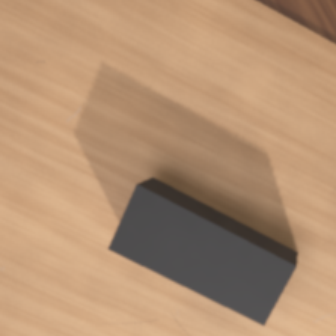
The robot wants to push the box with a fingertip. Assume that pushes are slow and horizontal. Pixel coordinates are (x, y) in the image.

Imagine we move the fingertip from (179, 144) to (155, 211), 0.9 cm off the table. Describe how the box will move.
It slides, and turns counterclockwise by about 25° (seen from above).
